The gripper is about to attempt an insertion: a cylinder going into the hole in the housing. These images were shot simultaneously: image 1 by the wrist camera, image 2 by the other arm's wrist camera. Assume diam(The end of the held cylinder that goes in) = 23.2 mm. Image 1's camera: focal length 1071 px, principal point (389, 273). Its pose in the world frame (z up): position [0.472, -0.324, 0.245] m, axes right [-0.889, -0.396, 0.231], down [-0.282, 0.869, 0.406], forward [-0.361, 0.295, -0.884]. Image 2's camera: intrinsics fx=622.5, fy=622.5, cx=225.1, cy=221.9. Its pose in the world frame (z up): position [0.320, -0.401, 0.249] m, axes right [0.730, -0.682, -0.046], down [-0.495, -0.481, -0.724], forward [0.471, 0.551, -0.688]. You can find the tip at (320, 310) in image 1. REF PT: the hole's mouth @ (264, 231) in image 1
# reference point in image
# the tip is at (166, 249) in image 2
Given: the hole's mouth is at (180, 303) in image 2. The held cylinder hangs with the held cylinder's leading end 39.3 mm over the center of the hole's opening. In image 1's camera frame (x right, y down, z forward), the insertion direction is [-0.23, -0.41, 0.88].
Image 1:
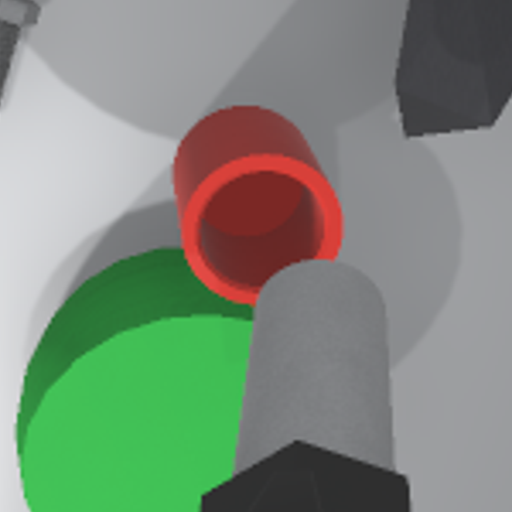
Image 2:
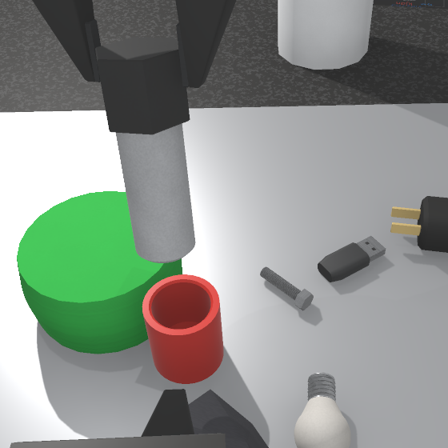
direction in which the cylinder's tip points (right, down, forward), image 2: [0.07, 0.86, 0.51]
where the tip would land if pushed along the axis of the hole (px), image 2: (176, 312)
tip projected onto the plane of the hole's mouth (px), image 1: (288, 228)
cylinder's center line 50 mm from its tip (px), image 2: (149, 128)
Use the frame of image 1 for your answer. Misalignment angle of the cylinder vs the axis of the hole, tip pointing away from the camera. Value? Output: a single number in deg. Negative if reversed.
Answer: -3
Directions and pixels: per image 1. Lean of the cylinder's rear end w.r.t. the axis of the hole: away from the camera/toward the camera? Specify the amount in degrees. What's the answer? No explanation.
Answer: away, 3°
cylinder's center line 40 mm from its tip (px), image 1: (315, 459)
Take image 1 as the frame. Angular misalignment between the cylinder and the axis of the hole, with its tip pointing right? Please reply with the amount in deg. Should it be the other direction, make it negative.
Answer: +13
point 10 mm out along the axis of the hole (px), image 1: (270, 250)
